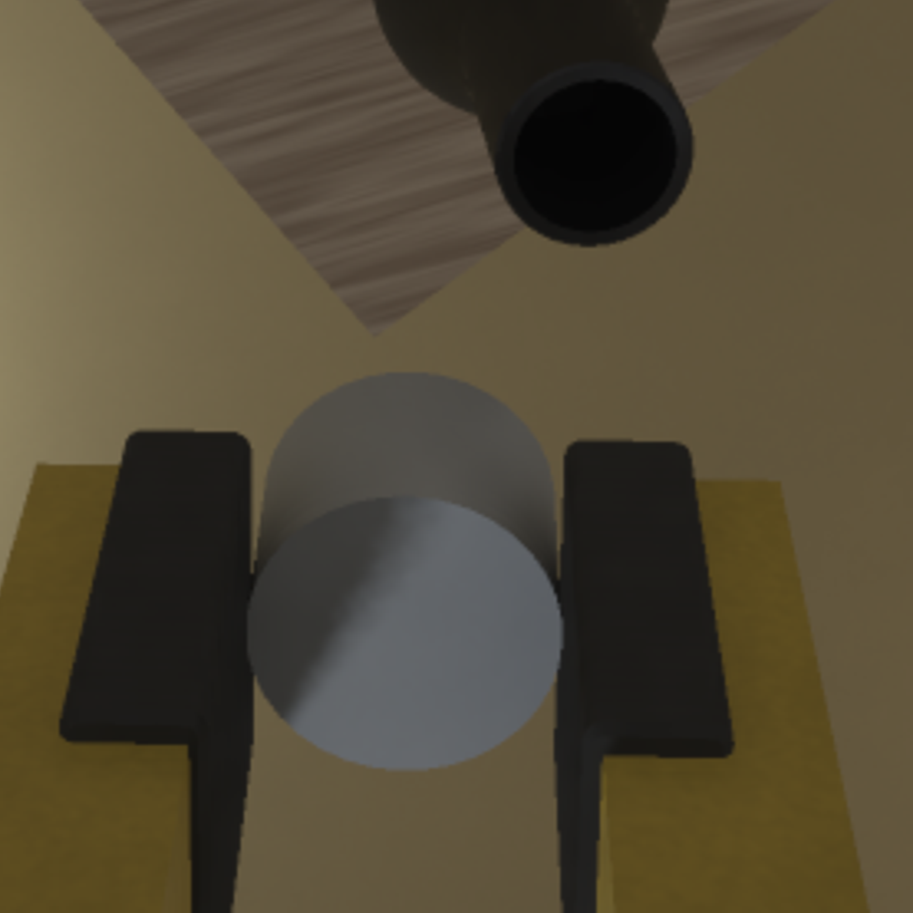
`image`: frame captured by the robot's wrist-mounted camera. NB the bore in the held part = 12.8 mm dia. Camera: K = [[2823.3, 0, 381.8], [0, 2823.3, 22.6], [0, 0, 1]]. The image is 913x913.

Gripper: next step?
Tilt the held part's tail end 6° right, pivoting on its leading end. Shift the held part 15 mm right and 17 mm towards the camera. Then push it straight on.
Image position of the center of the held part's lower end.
(409, 499)
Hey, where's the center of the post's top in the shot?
(595, 156)
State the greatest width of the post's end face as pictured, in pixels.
201 px
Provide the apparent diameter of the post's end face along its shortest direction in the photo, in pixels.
182 px
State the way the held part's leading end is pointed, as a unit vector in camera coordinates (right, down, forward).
[0.03, -0.34, 0.94]
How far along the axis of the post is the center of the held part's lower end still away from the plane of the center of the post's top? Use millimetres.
2 mm
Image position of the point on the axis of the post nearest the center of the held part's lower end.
(601, 171)
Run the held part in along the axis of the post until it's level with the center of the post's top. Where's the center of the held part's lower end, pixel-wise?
(405, 481)
